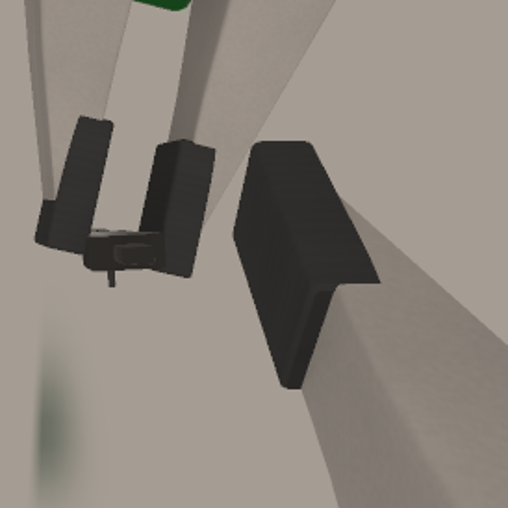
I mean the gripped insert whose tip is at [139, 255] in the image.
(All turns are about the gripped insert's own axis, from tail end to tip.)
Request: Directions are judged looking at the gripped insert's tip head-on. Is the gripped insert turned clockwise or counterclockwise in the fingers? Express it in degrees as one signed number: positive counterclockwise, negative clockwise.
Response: 15
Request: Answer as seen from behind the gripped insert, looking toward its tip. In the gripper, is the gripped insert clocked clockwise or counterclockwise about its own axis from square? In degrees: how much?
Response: Clockwise, 15°
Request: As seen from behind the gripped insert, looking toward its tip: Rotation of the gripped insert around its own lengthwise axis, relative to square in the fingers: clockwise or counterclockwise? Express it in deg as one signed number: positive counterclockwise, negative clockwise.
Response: -15
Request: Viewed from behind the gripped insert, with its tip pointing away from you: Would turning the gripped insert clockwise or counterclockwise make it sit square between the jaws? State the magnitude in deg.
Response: Counterclockwise, 15°
